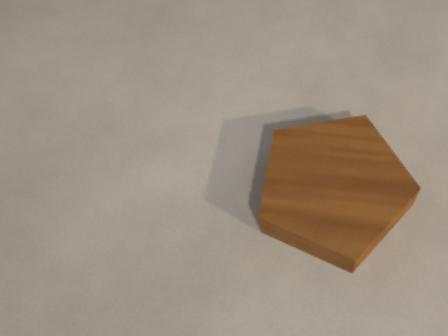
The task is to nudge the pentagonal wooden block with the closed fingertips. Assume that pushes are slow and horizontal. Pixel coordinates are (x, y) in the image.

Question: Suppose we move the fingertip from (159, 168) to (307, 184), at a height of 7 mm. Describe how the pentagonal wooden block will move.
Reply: It slides along with almost no turn.

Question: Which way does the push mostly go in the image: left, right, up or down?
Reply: right
